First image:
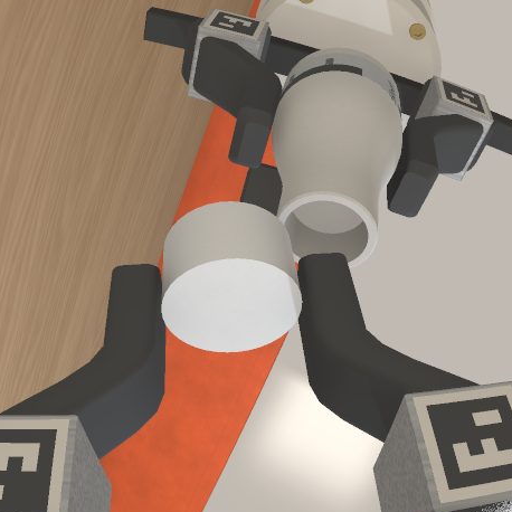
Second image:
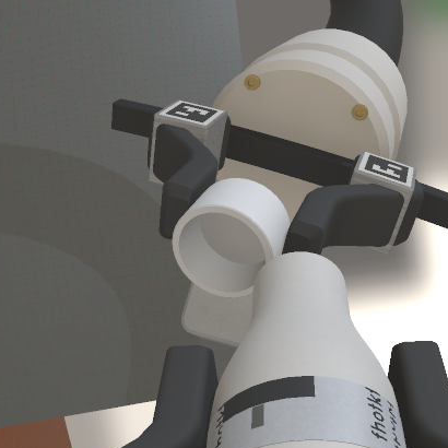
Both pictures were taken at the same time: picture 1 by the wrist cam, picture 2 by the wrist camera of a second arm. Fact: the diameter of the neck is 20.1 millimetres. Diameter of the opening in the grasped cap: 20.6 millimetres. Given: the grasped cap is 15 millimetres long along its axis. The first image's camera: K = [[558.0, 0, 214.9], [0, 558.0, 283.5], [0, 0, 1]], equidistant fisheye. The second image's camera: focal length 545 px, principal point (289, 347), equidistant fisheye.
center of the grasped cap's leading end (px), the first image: (227, 250)
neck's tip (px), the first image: (325, 235)
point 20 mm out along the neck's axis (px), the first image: (314, 312)
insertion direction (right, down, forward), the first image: [0.23, -0.71, 0.67]
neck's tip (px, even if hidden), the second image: (299, 288)
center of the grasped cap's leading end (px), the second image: (221, 253)
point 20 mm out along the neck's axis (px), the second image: (297, 239)
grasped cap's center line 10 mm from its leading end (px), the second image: (235, 232)
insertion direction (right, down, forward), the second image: [0.01, 0.69, -0.72]
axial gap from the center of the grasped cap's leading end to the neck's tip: 6.2 mm
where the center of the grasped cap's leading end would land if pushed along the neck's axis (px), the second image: (218, 270)
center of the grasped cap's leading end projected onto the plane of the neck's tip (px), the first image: (234, 229)
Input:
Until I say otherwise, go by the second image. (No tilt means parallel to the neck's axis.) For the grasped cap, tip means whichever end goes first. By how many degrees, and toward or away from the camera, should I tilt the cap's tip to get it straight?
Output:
2 degrees, away from the camera.
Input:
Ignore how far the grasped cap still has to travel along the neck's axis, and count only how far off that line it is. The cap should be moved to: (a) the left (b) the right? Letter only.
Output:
b
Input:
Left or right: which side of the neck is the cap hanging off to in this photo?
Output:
left
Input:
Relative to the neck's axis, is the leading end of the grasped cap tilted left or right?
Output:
left
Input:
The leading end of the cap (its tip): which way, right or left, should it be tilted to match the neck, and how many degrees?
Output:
Right, 15°
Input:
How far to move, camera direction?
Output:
3.9 mm away from the camera.
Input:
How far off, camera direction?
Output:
3.9 mm too close to the camera.
